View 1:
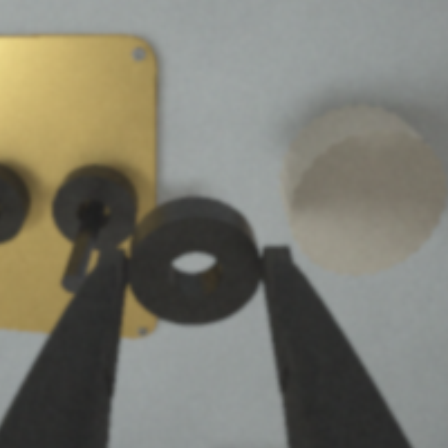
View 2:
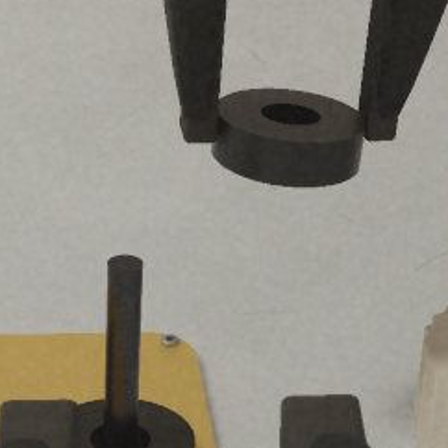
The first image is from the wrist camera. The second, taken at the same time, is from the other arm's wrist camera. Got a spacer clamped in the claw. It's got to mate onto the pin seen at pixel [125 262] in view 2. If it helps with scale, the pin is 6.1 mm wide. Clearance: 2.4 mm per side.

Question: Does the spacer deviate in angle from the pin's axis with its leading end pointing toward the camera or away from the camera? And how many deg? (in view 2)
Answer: 0°
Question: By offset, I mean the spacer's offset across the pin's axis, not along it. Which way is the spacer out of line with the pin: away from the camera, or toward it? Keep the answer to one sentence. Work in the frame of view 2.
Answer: It is out of line away from the camera.
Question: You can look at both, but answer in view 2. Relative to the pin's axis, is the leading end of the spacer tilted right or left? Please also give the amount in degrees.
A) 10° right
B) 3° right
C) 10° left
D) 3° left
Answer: D
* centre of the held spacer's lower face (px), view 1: (193, 251)
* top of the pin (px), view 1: (72, 284)
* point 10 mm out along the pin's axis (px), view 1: (64, 309)
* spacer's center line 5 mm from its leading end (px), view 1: (194, 265)
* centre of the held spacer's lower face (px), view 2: (285, 158)
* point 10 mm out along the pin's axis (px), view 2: (127, 209)
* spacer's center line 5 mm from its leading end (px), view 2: (288, 133)
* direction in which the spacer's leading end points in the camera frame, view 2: [-0.09, 0.92, 0.37]
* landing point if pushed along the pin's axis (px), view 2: (281, 214)
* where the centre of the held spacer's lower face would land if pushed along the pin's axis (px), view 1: (192, 224)
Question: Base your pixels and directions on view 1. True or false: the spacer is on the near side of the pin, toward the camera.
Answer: True
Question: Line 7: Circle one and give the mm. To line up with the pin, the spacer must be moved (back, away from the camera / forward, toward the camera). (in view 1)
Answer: Back, away from the camera, 24.2 mm
